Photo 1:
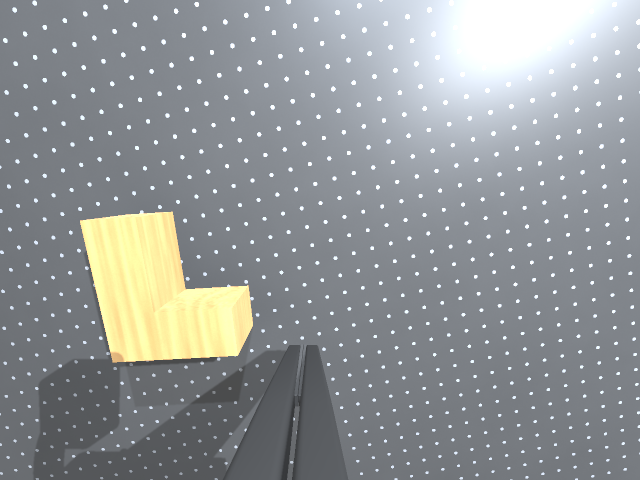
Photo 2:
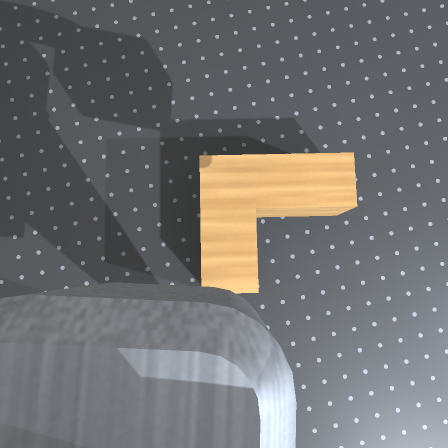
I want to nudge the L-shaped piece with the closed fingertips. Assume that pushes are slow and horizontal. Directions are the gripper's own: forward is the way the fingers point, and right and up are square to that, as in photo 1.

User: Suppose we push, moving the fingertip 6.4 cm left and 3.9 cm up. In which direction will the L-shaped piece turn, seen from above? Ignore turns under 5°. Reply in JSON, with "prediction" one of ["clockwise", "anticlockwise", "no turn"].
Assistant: {"prediction": "anticlockwise"}

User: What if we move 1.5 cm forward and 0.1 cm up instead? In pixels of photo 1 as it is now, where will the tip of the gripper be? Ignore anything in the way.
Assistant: (305, 334)

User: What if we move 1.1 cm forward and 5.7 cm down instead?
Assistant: (305, 414)

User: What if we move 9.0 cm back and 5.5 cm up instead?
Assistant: (277, 362)

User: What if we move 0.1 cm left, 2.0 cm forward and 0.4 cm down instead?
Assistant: (304, 336)

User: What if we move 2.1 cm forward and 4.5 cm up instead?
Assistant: (305, 268)
